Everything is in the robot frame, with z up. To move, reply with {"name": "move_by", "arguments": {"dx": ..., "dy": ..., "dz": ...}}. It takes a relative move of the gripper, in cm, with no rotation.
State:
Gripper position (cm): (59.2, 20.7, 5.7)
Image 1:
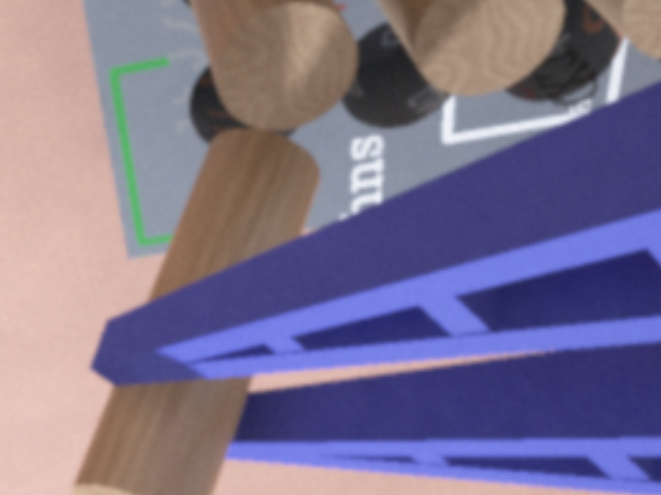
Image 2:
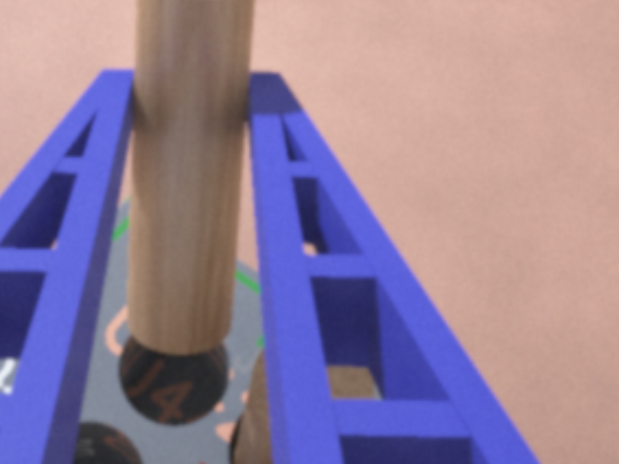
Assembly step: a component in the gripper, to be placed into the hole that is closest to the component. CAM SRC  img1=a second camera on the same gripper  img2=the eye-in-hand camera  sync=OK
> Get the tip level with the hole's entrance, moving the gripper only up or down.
{"name": "move_by", "arguments": {"dx": 0.0, "dy": 0.0, "dz": -1.6}}
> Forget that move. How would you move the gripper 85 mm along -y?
{"name": "move_by", "arguments": {"dx": 0.0, "dy": -8.5, "dz": 0.0}}
